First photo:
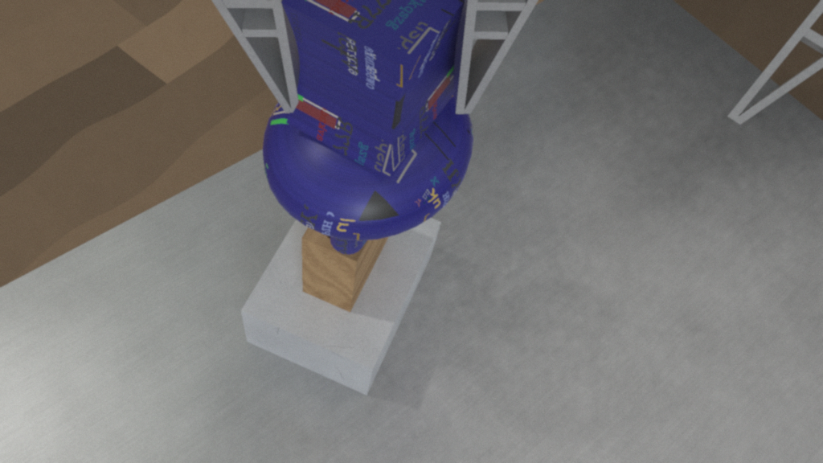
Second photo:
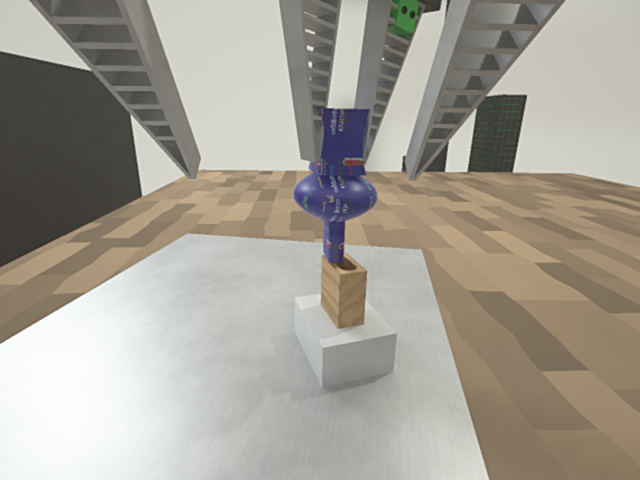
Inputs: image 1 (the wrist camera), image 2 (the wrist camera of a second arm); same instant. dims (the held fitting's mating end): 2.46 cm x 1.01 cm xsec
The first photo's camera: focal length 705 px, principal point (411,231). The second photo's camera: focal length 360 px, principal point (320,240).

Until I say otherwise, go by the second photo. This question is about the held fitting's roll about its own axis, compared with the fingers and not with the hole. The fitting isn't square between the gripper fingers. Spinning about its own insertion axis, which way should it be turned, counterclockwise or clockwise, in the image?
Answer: counterclockwise
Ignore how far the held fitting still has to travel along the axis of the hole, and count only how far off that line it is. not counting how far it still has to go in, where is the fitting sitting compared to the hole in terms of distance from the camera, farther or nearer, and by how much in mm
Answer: farther, 3.1 mm
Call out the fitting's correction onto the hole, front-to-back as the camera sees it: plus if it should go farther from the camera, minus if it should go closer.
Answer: -3.1 mm
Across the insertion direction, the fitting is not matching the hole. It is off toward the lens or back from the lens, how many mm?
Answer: Back from the lens, 3.1 mm.
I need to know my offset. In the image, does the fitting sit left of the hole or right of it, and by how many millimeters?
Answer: Left of it, 6.6 mm
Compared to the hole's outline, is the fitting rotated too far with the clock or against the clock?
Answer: with
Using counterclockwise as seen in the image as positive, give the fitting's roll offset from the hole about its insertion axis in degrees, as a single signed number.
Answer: -7
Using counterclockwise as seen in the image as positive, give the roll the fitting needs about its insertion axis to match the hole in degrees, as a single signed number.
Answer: 7
